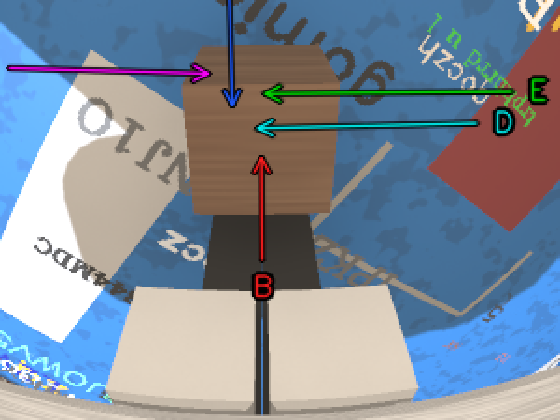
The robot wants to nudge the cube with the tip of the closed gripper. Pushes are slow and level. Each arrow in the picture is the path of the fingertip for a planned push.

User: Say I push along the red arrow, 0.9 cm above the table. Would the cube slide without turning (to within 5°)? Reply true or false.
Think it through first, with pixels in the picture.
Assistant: The push goes from [262, 260] to [261, 157].
In the picture, it goes mostly up.
The center of mass is at [261, 123]. Projected to the push's height, it's at [261, 116].
The push's line passes through the center of mass.
Pushing up, through the center of mass, slides it with almost no turn.
Answer: true
